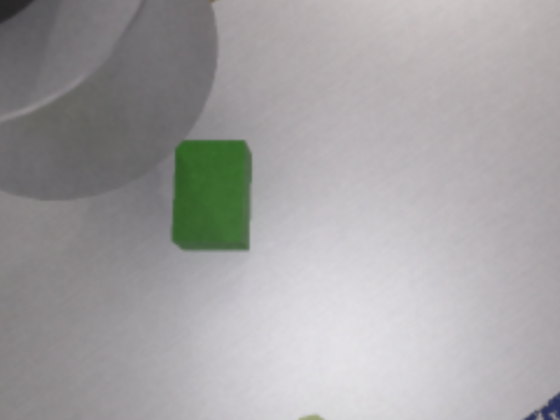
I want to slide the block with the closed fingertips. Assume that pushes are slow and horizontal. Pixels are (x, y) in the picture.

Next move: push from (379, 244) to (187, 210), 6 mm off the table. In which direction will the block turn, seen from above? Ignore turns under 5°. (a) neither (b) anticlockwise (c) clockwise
c
